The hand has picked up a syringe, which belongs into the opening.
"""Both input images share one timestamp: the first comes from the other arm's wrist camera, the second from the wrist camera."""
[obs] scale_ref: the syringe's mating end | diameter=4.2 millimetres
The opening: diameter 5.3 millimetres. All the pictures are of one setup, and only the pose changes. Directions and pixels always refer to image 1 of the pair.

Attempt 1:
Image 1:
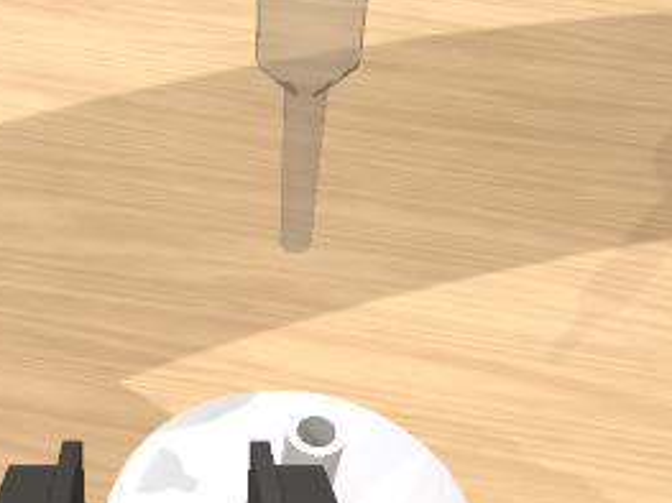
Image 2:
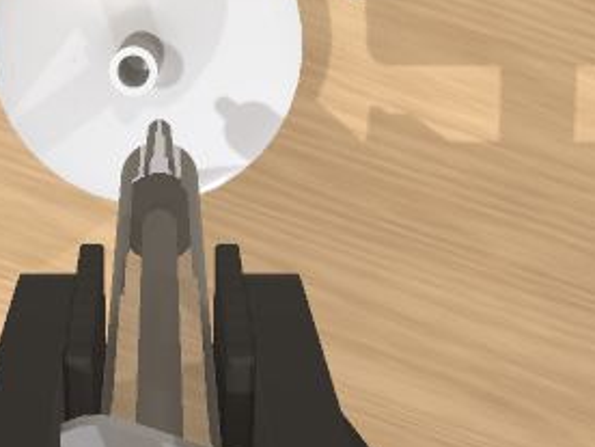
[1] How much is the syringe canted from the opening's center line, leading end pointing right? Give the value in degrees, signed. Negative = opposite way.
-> 5
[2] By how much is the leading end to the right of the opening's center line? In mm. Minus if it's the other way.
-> -7
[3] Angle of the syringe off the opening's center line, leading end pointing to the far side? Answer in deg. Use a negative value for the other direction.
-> -3
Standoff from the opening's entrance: 29 mm

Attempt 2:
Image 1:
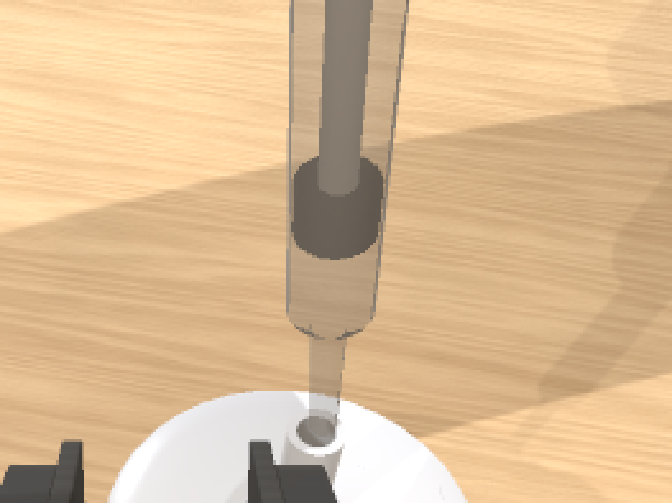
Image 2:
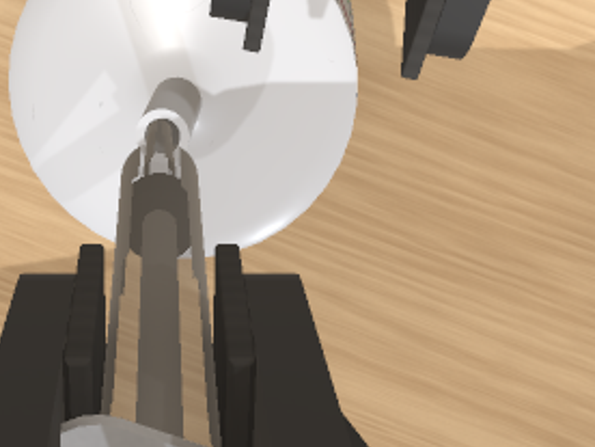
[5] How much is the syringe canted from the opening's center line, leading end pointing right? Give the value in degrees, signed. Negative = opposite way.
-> 7
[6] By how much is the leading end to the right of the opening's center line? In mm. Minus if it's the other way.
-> 1
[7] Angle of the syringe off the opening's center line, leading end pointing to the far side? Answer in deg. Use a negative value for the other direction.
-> 2
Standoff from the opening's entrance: 3 mm

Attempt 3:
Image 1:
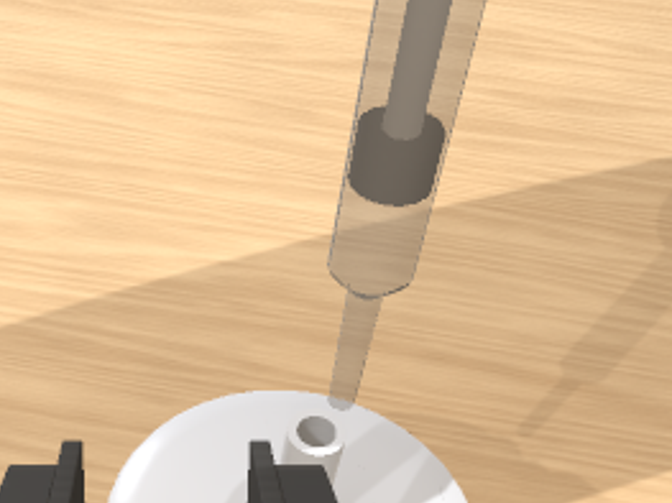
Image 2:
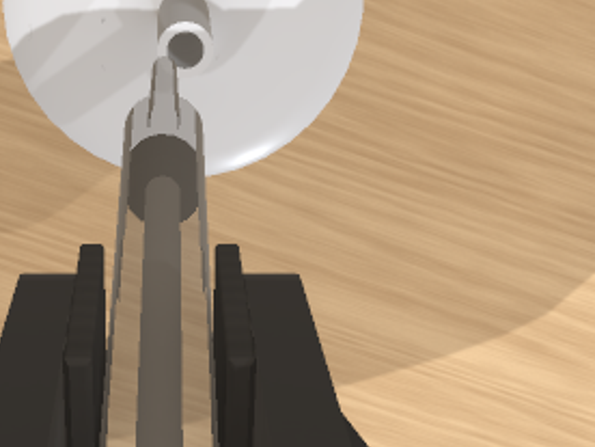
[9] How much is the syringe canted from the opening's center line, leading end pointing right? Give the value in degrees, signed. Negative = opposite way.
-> 2
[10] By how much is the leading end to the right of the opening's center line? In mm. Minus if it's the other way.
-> 2
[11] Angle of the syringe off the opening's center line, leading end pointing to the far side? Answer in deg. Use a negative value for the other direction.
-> -4
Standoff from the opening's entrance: 4 mm

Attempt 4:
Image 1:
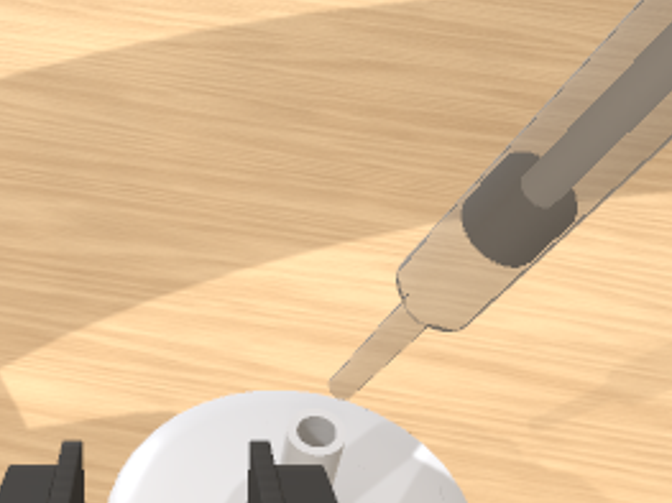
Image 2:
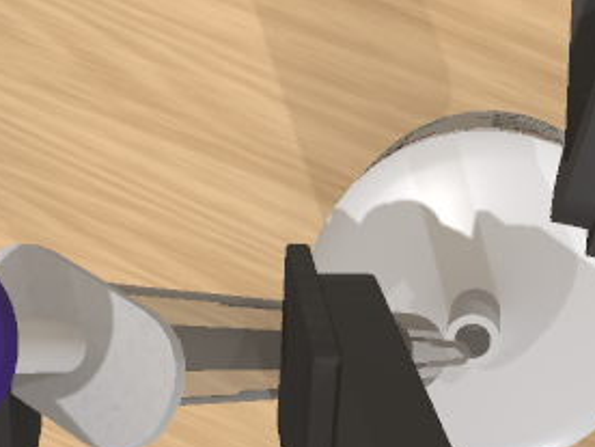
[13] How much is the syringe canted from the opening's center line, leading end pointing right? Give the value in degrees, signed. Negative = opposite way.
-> -20
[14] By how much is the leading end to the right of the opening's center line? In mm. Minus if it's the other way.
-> 2
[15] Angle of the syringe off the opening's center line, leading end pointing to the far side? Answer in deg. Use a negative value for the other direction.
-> 5
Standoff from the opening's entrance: 8 mm

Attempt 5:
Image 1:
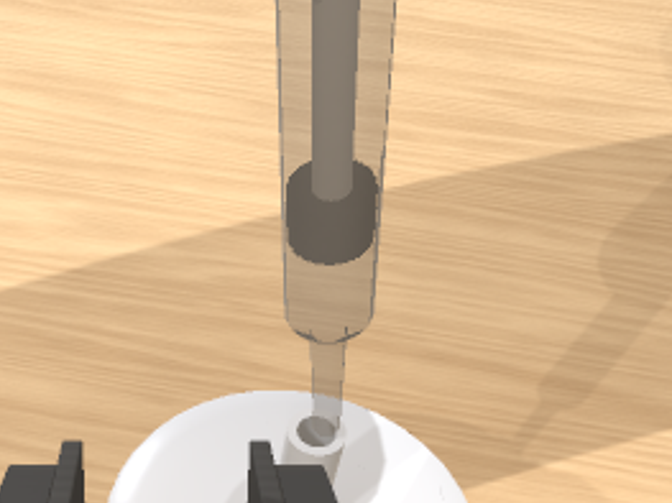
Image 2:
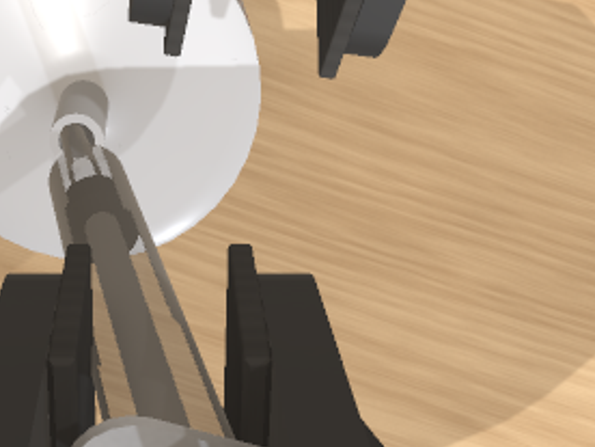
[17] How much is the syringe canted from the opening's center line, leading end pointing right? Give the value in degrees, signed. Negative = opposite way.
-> 8
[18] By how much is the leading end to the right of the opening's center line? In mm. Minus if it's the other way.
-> 1
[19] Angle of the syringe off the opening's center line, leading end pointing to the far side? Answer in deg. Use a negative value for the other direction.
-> 4
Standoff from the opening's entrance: 3 mm

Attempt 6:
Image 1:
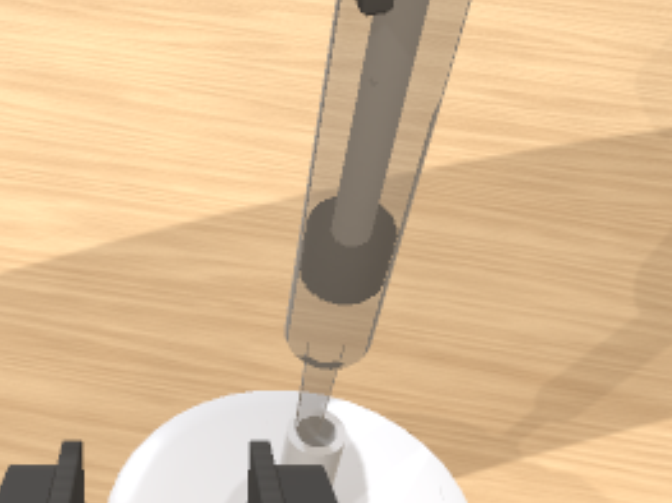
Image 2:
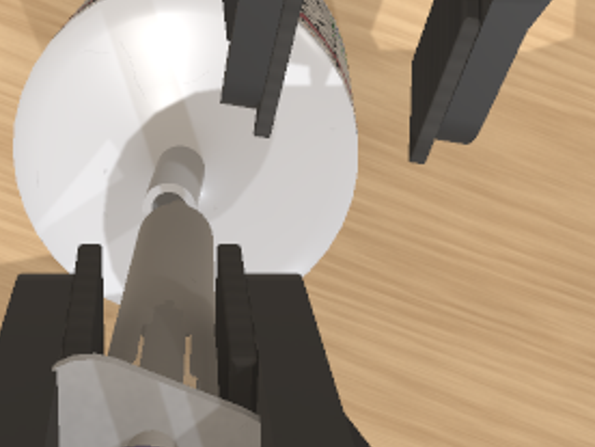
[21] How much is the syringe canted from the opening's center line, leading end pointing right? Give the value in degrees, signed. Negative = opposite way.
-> 0
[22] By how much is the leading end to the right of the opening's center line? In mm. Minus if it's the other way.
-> -1
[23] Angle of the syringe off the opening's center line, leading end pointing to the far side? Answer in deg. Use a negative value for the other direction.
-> 10
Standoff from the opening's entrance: 1 mm
